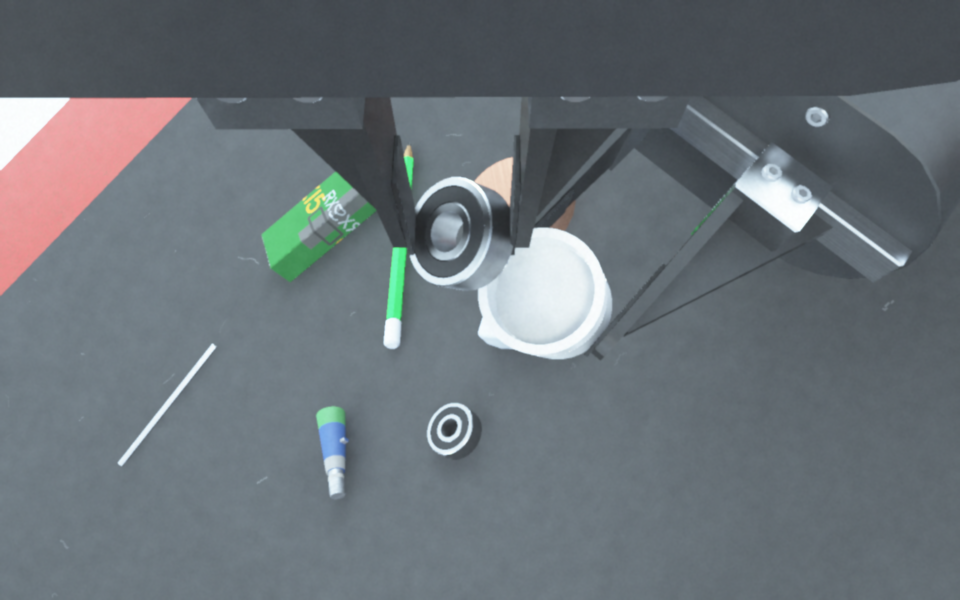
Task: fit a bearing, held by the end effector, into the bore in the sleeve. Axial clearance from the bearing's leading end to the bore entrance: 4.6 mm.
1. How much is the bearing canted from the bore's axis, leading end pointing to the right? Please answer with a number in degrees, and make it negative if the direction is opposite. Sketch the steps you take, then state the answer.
Leading end at (471,238)
10 mm back along its center line: (437,228)
If it were straight, that would be at (456,226)
The difference has a component of 20.2 px to the left
At about 5.28 px/mm, that's 20.2 / 5.28 = 3.8 mm
Its tail end leans asin(3.8 / 10) = 22° that way, so its leading end points to the right
=> 22
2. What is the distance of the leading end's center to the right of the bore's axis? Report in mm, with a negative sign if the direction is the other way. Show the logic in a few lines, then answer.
Leading end at (471,238), bore at (539,290)
Gap along the axis ≈ 4.6 mm
Pushed straight in, it lands at (477,243)
Its miss has a component of 61.9 px to the left
Scale that way ≈ 4.95 px/mm
Offset = 61.9 / 4.95 = 12.5 mm
=> -12.5
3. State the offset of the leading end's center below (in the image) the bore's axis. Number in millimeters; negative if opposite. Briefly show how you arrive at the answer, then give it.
Leading end at (471,238), bore at (539,290)
Gap along the axis ≈ 4.6 mm
Pushed straight in, it lands at (477,243)
Its miss has a component of 49.9 px toward the top of the picture
Scale that way ≈ 4.98 px/mm
Offset = 49.9 / 4.98 = 10.0 mm
=> -10.0
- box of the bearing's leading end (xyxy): [432, 186, 514, 290]
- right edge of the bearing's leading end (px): (514,230)
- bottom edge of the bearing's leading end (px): (471,290)
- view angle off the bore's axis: 13°
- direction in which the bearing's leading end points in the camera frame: [0.61, 0.10, 0.79]
